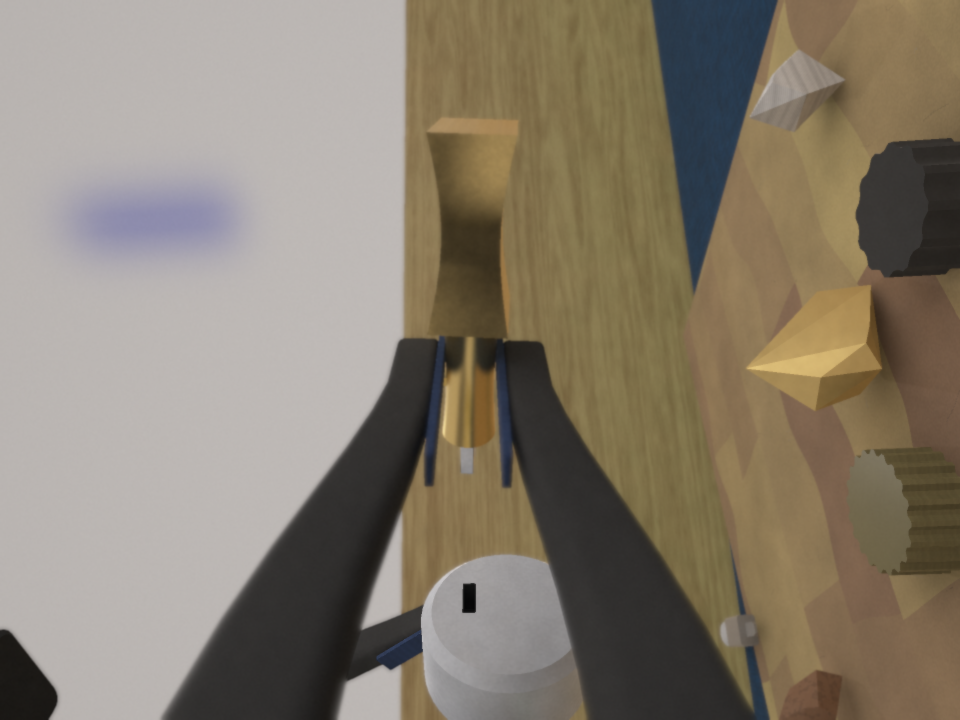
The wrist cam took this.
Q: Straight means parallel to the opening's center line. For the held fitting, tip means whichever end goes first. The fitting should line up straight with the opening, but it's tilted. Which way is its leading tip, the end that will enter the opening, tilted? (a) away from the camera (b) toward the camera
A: b
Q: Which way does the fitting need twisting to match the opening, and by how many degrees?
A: Counterclockwise, 3.3°
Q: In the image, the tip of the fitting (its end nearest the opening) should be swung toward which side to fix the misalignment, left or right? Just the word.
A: right
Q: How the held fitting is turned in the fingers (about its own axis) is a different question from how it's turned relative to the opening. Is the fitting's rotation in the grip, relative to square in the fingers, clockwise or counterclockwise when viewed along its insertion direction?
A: Clockwise
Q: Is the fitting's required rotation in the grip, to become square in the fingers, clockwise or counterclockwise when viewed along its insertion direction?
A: Counterclockwise
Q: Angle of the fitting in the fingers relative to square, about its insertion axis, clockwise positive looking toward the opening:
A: +3.3°
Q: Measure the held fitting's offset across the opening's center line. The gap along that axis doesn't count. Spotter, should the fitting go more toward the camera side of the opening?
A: Yes
